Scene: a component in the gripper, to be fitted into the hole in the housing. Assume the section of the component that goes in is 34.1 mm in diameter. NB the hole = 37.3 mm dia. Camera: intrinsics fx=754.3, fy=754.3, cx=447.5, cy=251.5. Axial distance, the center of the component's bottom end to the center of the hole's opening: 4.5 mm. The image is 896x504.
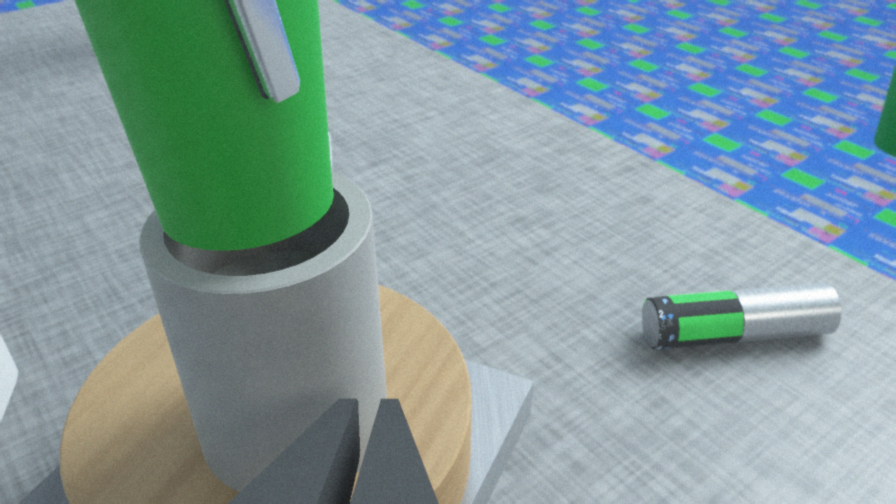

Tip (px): (248, 203)
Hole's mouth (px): (258, 219)
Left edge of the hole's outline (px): (163, 235)
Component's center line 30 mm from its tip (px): (216, 58)
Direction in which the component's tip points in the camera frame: [0.05, 0.83, 0.56]
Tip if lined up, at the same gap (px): (254, 201)
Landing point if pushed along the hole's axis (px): (252, 221)
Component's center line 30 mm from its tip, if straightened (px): (220, 60)
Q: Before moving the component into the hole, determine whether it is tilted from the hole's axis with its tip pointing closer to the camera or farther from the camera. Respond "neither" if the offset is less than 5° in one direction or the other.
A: neither
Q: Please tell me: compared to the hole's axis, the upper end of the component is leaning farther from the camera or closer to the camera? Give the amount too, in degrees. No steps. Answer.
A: Farther, 3°
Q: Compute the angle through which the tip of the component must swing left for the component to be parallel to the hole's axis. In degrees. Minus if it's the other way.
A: +1
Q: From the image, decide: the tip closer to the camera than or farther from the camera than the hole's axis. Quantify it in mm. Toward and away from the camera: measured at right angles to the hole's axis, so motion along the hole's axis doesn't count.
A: Closer, 0.3 mm
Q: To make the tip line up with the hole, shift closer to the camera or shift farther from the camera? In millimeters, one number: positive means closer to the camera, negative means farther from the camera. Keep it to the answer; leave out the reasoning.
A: -0.3
